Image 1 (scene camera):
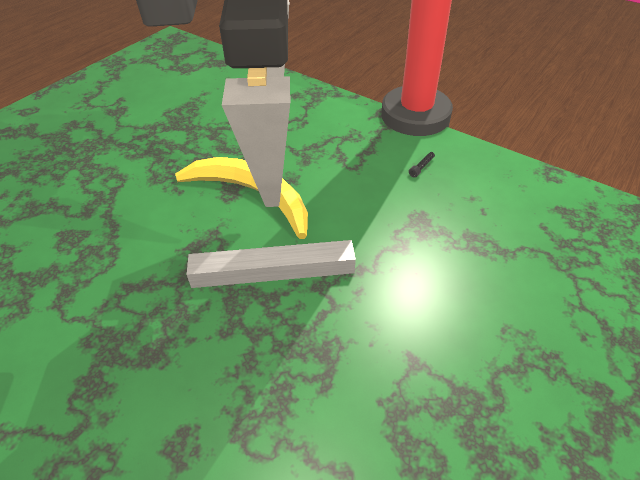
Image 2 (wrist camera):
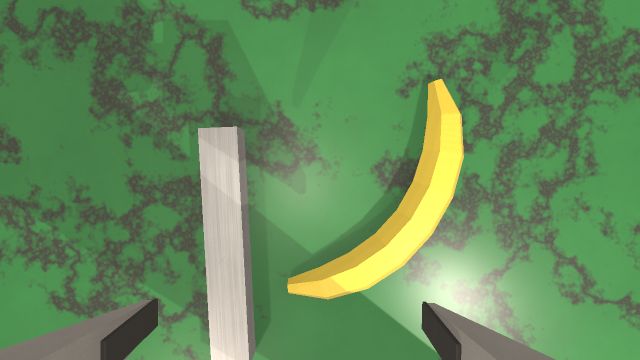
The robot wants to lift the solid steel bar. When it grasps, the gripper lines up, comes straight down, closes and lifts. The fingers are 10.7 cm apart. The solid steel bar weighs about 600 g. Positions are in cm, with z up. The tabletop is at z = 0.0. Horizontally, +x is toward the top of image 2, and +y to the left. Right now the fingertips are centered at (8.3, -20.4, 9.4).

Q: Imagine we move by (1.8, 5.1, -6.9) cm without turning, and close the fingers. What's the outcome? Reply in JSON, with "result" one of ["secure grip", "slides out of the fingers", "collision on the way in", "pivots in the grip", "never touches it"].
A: {"result": "never touches it"}
